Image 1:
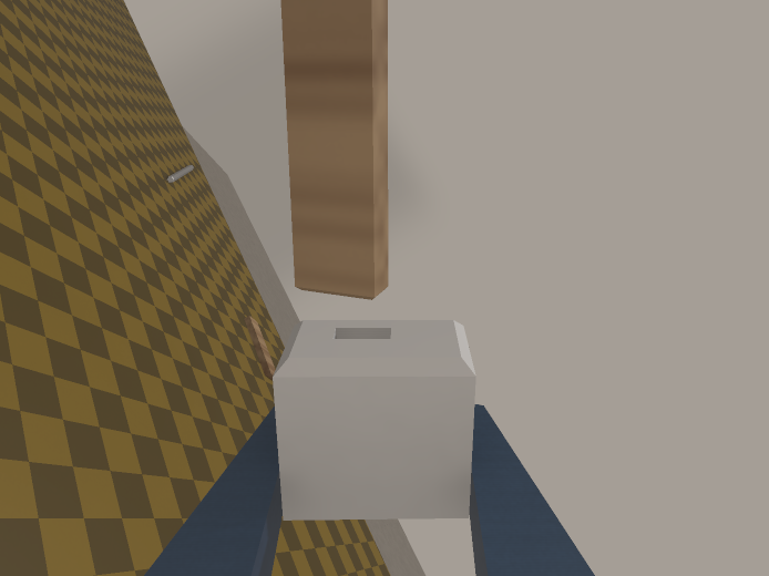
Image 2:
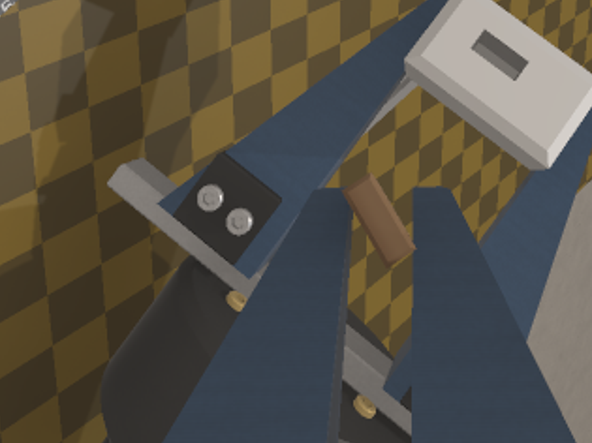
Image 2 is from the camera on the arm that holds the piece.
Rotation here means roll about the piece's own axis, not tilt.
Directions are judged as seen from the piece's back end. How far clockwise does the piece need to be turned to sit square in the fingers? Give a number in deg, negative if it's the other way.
32
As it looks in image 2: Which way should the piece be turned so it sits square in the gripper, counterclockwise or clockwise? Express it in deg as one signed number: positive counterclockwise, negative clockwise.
-32
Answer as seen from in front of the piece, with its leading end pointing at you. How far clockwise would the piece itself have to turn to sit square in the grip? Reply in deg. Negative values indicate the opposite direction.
-32
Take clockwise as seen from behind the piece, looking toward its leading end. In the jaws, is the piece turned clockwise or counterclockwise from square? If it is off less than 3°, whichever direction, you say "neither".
Counterclockwise
